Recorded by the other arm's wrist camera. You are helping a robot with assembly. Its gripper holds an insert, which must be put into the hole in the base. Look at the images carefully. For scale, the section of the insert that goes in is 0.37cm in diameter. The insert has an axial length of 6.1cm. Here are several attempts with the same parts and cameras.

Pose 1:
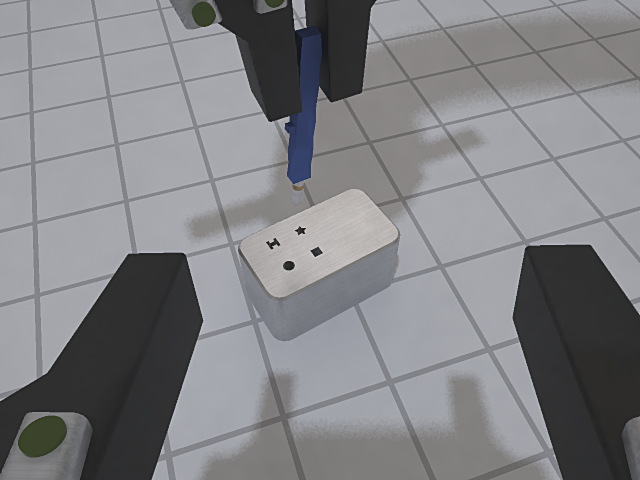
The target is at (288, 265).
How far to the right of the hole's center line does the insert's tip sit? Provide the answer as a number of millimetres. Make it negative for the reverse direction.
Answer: +4.2

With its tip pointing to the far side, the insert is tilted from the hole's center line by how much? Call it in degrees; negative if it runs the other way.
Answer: -1.1

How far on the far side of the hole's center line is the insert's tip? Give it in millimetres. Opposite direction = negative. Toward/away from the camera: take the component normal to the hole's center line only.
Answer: +7.6

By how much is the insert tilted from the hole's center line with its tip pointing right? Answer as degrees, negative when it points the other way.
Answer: -5.0
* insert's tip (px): (296, 204)
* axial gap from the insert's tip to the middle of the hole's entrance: 23.2 mm

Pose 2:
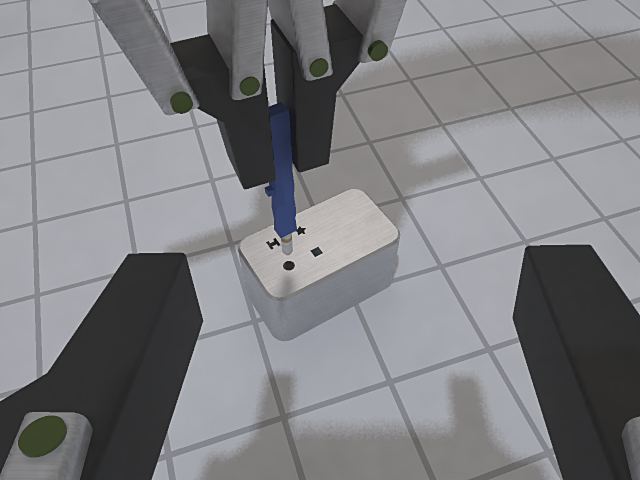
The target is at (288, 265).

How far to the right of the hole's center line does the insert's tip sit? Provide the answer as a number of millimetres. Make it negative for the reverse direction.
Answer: 0.0

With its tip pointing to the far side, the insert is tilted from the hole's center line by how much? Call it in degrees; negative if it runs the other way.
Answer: 0.0

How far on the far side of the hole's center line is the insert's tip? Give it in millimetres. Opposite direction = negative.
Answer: 0.0

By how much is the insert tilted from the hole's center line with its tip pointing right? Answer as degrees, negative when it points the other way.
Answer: 0.0
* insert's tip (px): (287, 253)
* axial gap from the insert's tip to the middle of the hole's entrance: 7.3 mm

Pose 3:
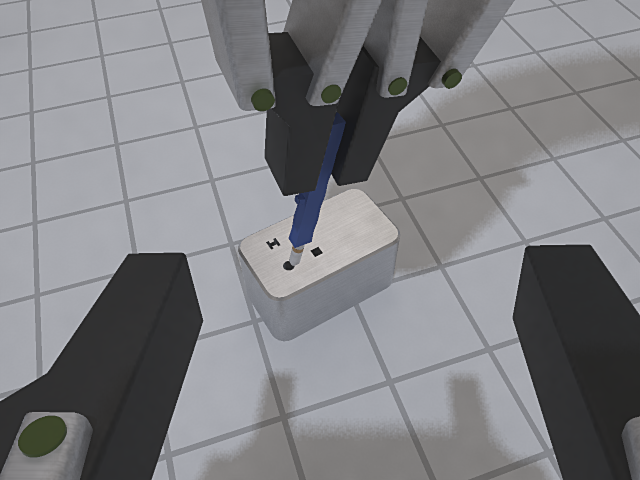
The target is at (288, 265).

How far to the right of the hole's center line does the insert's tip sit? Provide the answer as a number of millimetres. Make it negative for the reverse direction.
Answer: +1.7

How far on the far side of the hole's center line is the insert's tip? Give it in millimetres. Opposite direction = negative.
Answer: -6.1

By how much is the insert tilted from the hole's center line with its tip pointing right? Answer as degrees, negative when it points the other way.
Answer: -11.4
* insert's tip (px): (293, 263)
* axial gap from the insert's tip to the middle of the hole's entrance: 9.6 mm

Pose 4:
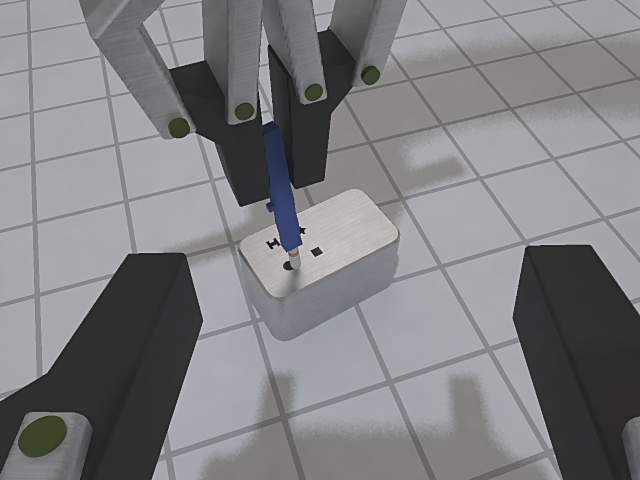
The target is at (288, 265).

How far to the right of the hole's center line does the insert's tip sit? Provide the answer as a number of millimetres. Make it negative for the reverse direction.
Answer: +2.6

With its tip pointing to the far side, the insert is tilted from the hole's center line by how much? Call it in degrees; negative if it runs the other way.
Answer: -2.4

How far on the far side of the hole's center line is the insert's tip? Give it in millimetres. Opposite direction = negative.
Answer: -1.5

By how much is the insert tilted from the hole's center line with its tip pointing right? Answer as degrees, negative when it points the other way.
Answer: +4.9
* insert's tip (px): (296, 267)
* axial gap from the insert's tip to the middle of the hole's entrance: 0.8 mm

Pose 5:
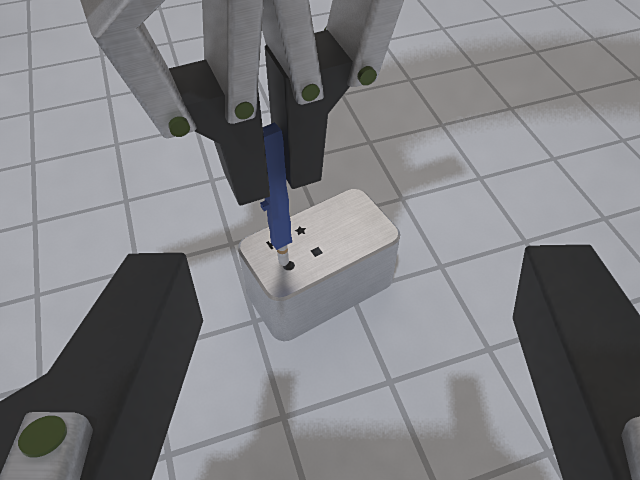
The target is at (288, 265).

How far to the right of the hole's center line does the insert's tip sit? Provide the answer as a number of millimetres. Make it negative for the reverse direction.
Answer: -1.6

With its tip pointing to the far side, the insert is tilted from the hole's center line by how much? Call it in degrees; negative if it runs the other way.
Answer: +0.1

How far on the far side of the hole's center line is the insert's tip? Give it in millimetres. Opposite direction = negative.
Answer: +0.9

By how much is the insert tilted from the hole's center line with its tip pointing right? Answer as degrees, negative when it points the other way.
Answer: +0.5
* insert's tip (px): (284, 263)
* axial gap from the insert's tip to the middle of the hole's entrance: 0.2 mm

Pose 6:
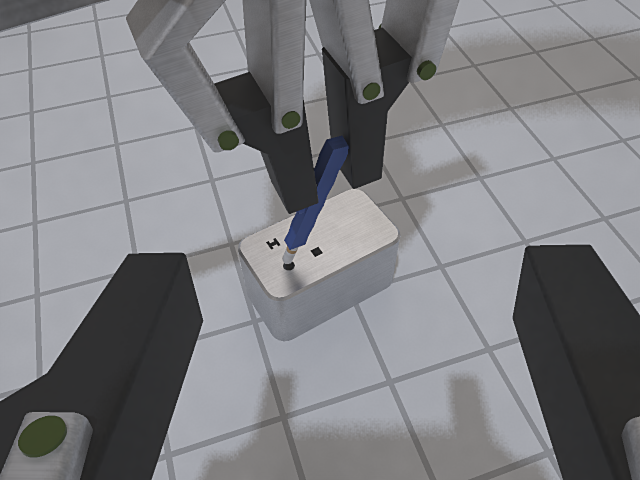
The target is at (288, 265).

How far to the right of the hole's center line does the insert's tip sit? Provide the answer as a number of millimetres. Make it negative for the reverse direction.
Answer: -0.8

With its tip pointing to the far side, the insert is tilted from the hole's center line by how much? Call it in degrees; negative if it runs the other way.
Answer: +5.0

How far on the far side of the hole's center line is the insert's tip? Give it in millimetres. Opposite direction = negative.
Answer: +1.4

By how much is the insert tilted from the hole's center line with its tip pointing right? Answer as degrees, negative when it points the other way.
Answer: -15.9
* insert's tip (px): (286, 261)
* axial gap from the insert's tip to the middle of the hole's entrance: 0.4 mm
